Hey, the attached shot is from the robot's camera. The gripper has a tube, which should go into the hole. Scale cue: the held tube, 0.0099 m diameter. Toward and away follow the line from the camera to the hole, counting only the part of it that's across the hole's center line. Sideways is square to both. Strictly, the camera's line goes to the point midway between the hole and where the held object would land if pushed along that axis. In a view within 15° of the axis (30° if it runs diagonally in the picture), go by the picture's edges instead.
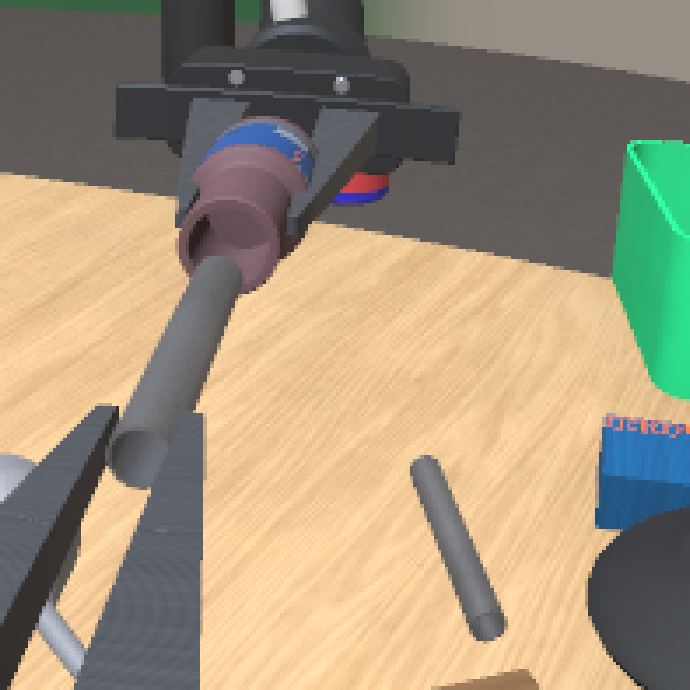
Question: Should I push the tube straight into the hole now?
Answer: Yes. It's lined up and straight, so slide it straight in.

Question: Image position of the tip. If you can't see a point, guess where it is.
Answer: [218, 278]

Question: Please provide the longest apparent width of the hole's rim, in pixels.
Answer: 82 px

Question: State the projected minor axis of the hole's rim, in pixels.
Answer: 77 px

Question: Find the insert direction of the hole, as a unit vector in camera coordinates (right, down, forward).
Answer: [0.02, -0.48, 0.87]

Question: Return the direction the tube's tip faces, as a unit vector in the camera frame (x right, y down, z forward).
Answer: [0.02, -0.48, 0.87]

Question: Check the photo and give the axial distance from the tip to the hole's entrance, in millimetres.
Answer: 28.2 mm

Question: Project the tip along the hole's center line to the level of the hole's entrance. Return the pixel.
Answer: [236, 239]
